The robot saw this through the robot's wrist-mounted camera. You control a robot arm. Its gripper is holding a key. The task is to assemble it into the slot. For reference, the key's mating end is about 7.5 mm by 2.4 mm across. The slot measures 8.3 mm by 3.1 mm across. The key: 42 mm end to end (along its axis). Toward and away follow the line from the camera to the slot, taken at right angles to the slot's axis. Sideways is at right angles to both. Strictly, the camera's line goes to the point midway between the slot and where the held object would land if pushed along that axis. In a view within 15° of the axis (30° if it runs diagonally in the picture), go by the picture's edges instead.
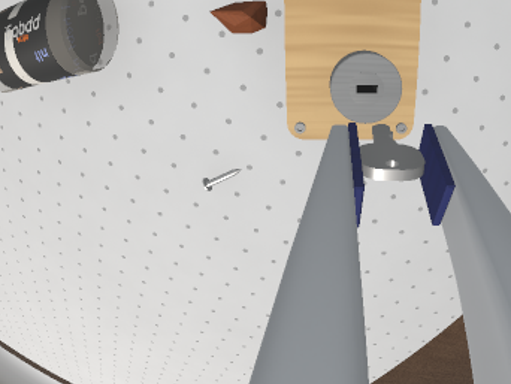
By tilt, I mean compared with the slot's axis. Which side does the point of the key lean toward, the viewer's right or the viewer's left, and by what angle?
The viewer's right, 4°

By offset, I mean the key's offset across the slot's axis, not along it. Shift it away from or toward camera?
Toward

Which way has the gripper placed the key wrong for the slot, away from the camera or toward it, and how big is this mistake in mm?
Away from the camera, 14.6 mm.
